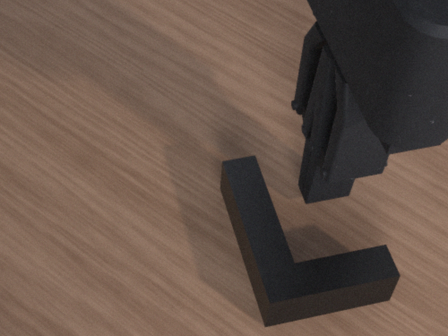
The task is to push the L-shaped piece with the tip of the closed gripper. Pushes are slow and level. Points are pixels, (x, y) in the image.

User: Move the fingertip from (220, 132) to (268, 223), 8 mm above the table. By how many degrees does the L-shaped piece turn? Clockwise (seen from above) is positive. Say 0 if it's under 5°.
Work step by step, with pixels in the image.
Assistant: In the image, it goes mostly down.
The center of mass is at (288, 253). Projected to the push's height, it's at (287, 257).
The push's line passes through the center of mass.
Pushing down, through the center of mass, slides it with almost no turn.
Answer: 0
